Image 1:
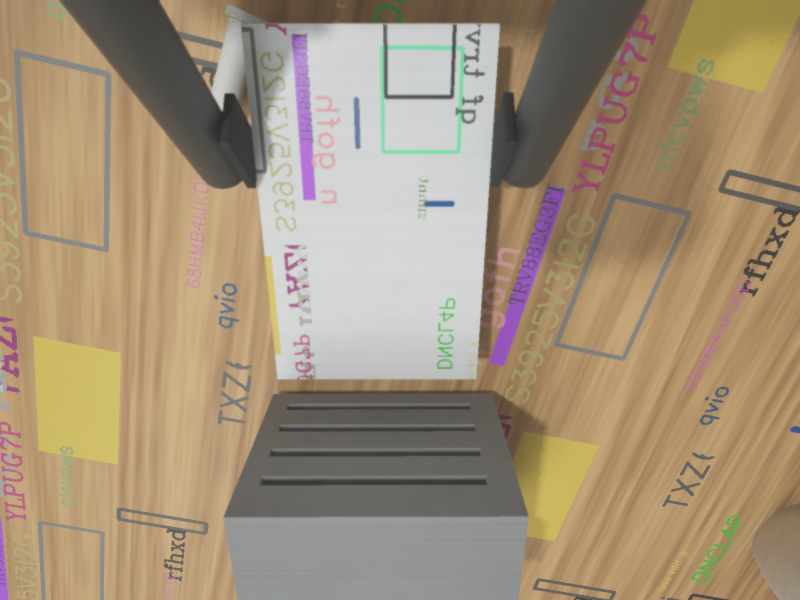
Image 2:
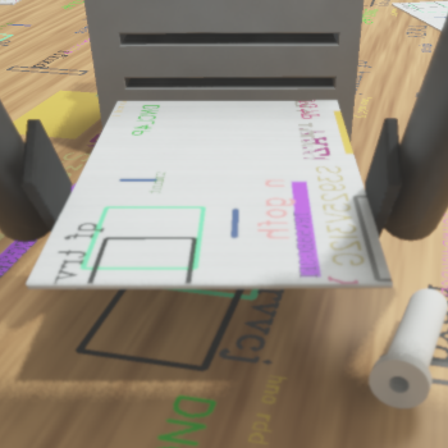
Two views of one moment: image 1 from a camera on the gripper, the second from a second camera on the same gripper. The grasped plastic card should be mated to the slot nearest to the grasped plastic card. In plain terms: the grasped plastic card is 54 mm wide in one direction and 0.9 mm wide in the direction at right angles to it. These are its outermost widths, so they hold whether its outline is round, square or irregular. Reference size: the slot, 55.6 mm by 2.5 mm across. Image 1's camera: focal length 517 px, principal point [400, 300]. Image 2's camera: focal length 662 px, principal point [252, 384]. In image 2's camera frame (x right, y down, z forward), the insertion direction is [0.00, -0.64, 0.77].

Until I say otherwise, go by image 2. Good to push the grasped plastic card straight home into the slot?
Yes. It's lined up and straight, so guide it straight in.
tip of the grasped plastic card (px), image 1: [377, 378]
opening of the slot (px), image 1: [377, 427]
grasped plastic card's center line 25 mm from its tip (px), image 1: [375, 293]
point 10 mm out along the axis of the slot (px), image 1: [376, 398]
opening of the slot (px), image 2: [229, 83]
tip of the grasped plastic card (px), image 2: [227, 102]
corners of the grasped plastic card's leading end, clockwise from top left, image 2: [123, 100], [331, 100], [331, 104], [124, 104]
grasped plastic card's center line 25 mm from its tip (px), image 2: [223, 138]
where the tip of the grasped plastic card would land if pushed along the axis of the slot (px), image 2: [229, 83]
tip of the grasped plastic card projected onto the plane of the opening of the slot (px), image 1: [378, 427]
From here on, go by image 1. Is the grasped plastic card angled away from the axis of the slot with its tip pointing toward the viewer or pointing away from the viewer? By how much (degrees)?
0.0 degrees
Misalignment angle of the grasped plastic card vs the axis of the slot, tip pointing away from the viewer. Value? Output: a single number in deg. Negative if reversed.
0.0
